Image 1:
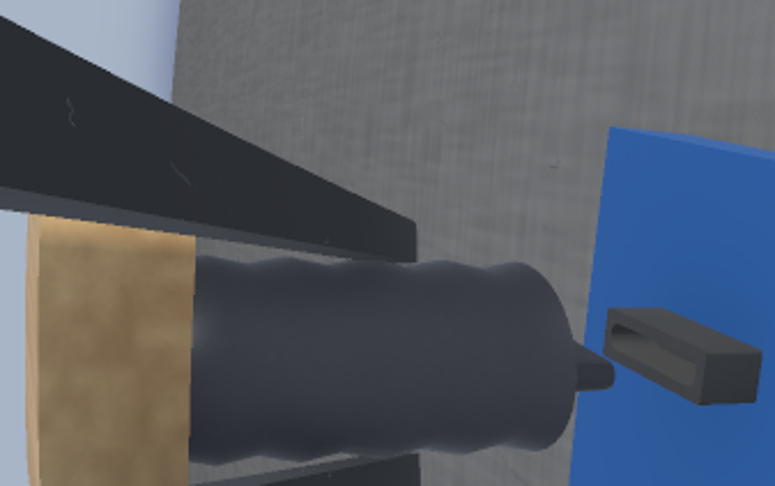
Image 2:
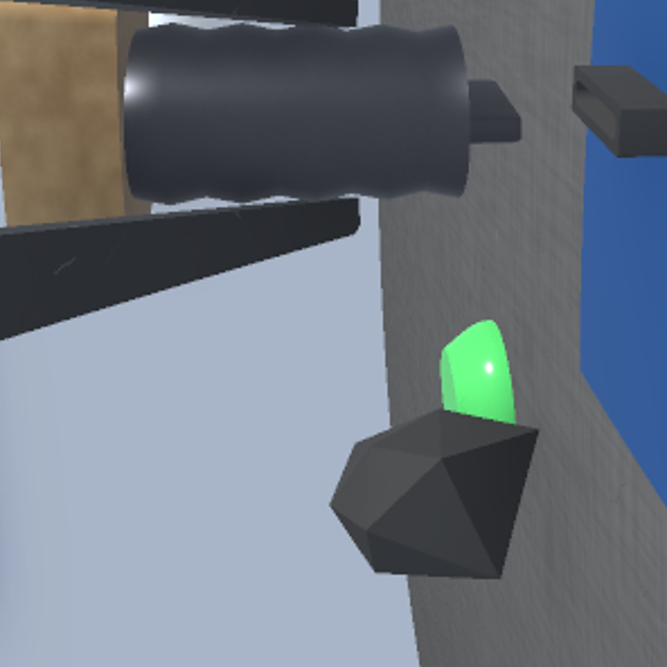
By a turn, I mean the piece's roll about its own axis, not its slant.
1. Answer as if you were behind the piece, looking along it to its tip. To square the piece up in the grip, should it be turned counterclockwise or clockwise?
counterclockwise
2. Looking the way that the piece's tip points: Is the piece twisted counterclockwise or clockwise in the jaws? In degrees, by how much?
16° clockwise
